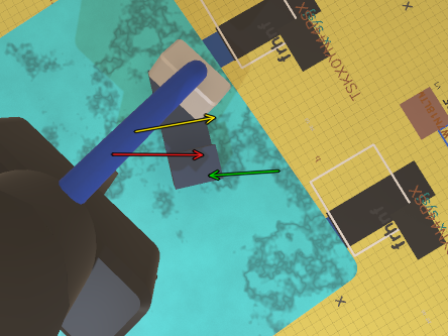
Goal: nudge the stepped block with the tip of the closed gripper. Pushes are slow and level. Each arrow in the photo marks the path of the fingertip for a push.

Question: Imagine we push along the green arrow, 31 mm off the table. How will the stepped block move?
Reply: It slides, and turns clockwise by about 15° (seen from above).

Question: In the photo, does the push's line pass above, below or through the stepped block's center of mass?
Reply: Below it

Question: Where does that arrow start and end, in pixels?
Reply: From [278, 170] to [210, 175]
